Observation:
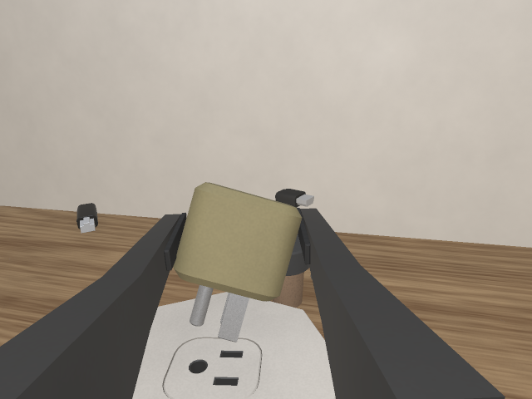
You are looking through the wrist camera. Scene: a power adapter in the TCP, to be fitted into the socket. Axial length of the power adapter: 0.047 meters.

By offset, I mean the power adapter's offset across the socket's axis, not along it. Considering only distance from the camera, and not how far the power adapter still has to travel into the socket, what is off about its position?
It is too close to the camera
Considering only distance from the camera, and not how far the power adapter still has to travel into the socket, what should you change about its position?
Move it farther from the camera
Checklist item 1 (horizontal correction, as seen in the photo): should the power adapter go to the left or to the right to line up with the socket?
Left
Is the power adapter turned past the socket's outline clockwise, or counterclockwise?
counterclockwise
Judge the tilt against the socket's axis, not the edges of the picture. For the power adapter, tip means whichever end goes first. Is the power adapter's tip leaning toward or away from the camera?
It's leaning toward the camera.
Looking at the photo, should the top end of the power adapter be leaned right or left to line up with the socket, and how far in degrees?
Left, 21°
